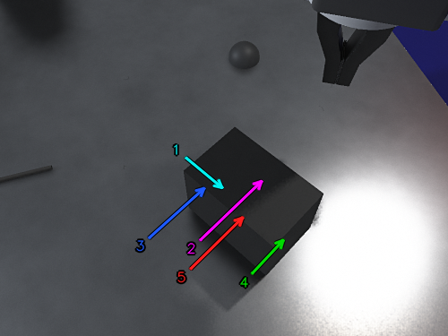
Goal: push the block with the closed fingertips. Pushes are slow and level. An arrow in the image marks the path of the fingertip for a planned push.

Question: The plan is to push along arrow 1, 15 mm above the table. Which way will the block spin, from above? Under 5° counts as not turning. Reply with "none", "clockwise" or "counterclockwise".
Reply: none
